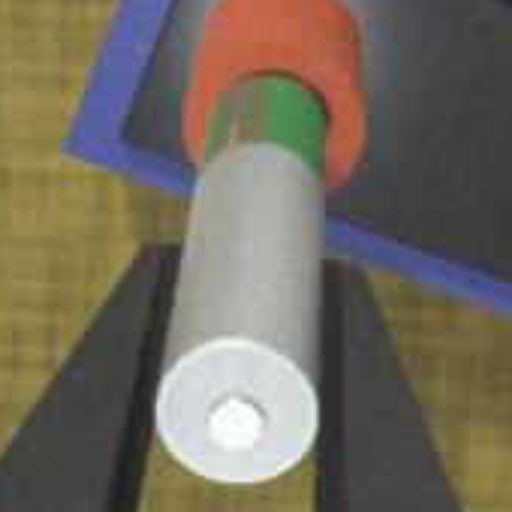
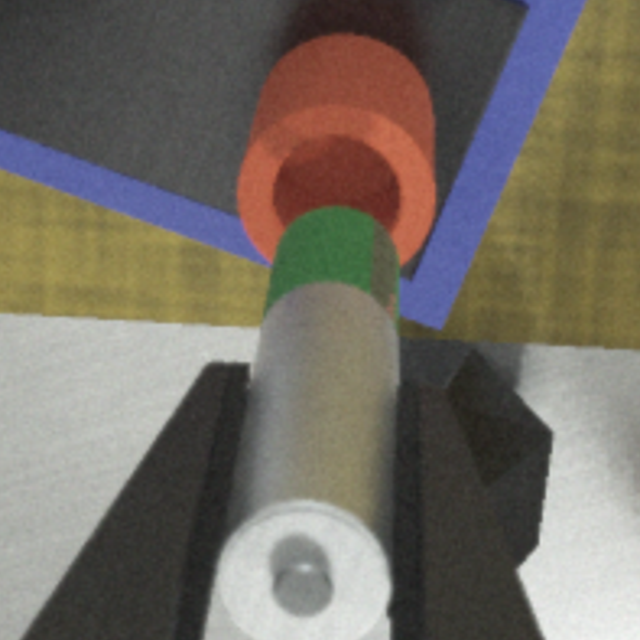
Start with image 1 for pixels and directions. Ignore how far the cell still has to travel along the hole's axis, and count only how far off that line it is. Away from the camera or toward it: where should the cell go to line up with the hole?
Away from it
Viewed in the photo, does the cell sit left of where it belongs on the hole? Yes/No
Yes
